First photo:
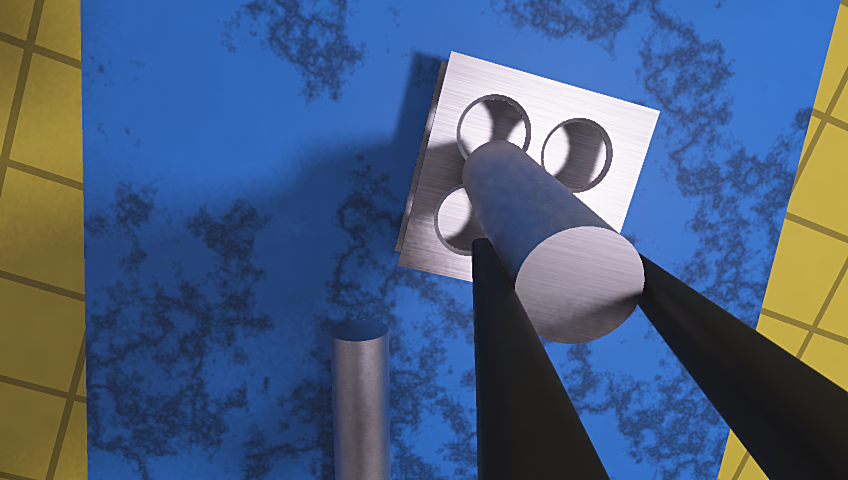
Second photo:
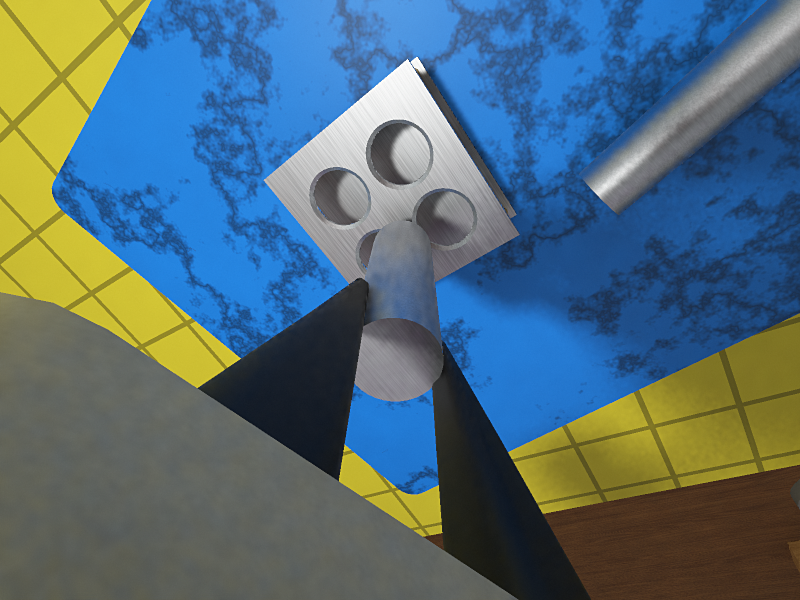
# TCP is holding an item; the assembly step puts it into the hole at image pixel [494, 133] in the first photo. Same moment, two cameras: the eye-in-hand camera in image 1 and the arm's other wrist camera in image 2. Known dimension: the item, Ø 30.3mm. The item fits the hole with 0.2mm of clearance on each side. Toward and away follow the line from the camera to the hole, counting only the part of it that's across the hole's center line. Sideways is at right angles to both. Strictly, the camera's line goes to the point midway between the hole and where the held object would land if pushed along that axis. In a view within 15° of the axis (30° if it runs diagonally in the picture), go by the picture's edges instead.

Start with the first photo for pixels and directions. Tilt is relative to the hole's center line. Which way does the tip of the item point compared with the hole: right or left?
Right
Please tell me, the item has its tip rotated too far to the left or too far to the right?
Too far to the right.
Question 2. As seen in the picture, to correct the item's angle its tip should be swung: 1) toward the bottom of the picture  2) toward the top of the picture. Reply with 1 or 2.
1
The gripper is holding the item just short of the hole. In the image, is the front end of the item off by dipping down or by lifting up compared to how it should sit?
up
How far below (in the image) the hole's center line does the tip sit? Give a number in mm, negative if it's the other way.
17.5
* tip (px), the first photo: [497, 175]
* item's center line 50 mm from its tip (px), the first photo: [523, 210]
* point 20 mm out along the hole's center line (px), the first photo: [505, 133]
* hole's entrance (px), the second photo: [384, 257]
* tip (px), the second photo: [402, 248]
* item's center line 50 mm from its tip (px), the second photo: [399, 286]
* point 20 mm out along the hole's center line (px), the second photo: [377, 273]
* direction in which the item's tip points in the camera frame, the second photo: [0.03, -0.42, 0.91]
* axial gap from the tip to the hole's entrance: 14.2 mm
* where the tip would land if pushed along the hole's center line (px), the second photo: [406, 238]
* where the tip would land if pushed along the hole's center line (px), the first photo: [489, 172]
